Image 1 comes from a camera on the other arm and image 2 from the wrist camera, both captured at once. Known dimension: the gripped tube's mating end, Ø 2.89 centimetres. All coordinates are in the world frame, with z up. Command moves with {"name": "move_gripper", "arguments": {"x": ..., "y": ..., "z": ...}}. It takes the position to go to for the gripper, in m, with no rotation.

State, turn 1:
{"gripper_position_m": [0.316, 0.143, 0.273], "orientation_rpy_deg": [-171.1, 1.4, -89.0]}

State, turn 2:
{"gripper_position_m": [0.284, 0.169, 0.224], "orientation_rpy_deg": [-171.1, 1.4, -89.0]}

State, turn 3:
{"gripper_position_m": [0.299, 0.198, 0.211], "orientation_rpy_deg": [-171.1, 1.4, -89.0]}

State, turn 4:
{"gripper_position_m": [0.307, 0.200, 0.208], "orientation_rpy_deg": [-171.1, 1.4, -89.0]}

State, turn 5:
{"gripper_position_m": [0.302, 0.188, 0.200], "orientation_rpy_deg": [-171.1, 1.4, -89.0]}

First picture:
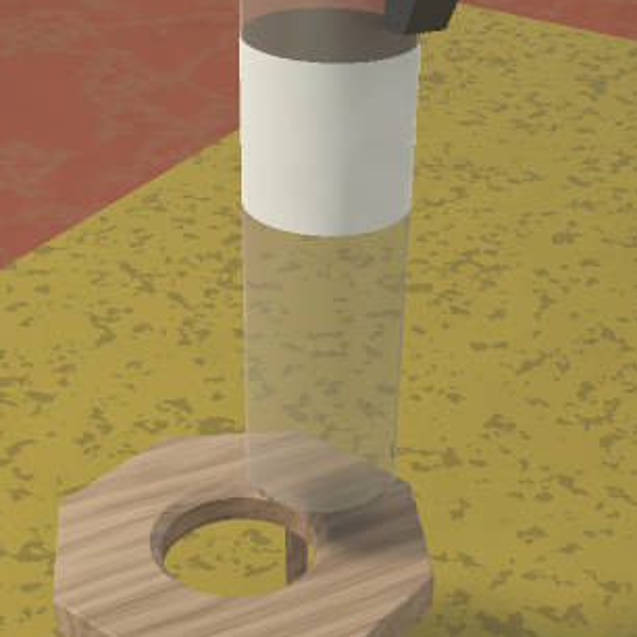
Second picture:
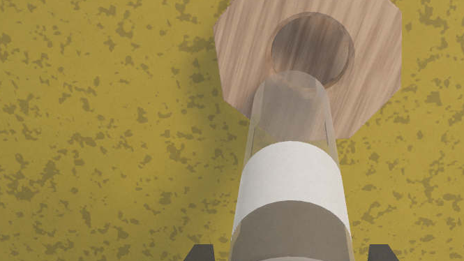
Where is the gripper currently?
[0.302, 0.188, 0.200]
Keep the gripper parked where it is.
{"name": "move_gripper", "arguments": {"x": 0.302, "y": 0.188, "z": 0.200}}
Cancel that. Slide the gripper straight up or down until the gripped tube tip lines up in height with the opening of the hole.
{"name": "move_gripper", "arguments": {"x": 0.302, "y": 0.188, "z": 0.189}}
